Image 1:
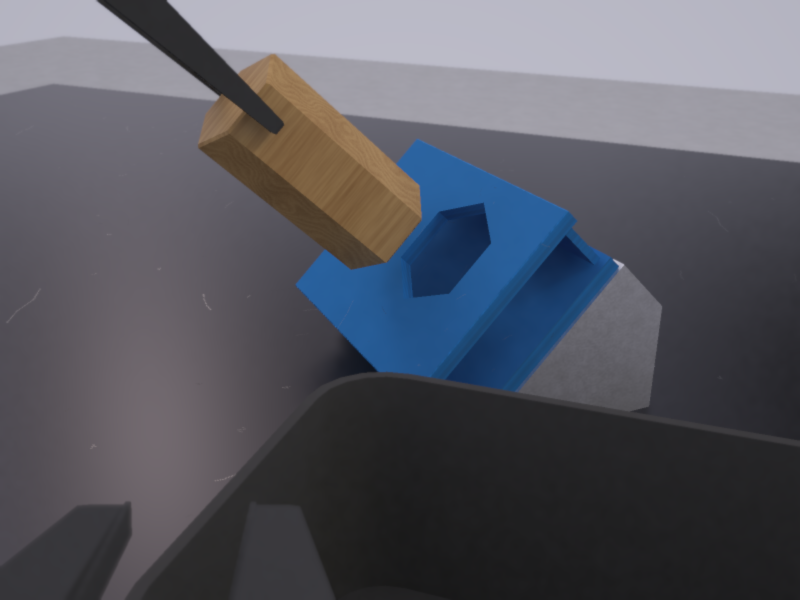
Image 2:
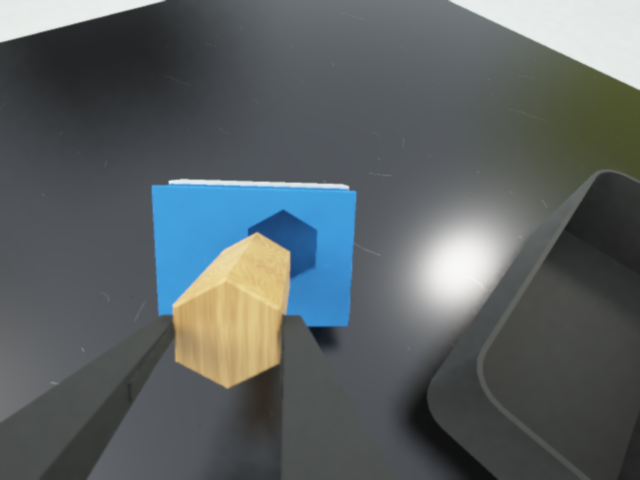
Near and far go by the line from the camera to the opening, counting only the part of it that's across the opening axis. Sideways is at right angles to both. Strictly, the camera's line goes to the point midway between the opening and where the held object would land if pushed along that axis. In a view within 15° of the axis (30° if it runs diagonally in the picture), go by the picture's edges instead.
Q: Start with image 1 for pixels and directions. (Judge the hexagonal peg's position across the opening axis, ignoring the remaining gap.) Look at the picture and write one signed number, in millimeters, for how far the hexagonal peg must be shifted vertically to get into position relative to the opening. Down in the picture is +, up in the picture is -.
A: -7.7 mm

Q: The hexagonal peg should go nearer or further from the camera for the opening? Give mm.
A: Nearer, 11.8 mm.

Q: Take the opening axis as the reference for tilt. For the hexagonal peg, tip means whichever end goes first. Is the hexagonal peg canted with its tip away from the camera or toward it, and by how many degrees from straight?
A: Tip toward the camera, 3°
